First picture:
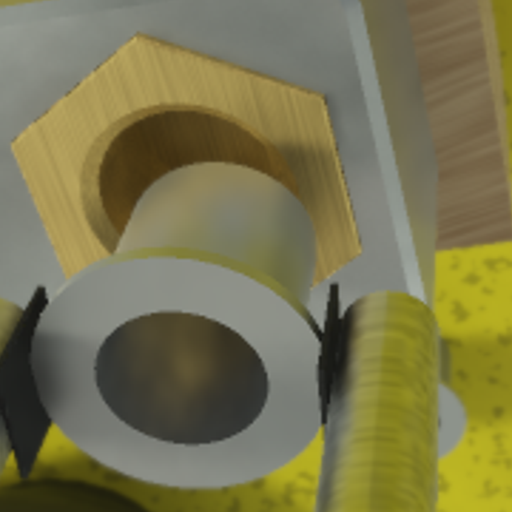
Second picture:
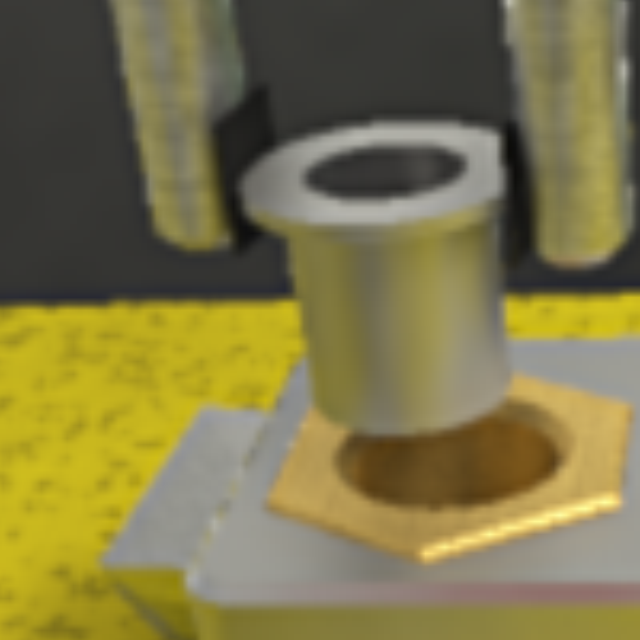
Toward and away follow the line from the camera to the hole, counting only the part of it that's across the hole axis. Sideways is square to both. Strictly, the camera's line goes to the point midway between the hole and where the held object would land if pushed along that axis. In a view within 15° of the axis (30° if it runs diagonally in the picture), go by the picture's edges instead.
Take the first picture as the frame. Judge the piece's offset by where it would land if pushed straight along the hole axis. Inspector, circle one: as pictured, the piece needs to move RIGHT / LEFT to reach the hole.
Left
